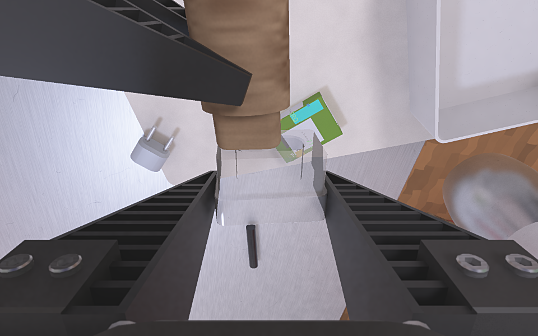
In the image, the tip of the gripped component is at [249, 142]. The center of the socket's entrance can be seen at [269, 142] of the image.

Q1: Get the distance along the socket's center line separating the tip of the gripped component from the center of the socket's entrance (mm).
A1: 2

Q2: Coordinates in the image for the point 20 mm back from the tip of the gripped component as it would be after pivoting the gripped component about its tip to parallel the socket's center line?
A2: [247, 80]

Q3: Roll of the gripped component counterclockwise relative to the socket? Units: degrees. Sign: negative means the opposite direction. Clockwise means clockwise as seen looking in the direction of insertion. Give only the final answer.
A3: -7.3

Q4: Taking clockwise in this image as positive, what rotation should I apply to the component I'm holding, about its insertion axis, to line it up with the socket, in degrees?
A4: -7.3°

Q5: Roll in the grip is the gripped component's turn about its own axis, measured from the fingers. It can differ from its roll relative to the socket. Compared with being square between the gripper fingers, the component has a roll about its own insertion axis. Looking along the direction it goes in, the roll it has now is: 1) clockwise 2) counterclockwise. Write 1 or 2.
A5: 2

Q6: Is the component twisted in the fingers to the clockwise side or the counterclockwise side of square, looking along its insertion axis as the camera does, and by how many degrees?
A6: the counterclockwise side, 5.0 degrees

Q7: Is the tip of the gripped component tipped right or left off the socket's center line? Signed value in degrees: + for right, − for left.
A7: 3.4

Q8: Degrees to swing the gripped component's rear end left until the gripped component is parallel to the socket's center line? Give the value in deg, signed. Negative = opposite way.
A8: -3.4

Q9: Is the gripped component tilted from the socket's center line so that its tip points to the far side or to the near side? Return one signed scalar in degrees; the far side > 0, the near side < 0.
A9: 5.1

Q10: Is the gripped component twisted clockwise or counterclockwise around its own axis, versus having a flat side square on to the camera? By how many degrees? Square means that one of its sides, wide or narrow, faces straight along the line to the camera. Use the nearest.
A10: 7.6° clockwise

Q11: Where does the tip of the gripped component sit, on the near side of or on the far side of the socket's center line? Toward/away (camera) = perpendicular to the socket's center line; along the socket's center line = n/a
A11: near side

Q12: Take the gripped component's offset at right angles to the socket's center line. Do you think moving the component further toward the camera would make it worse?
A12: Yes
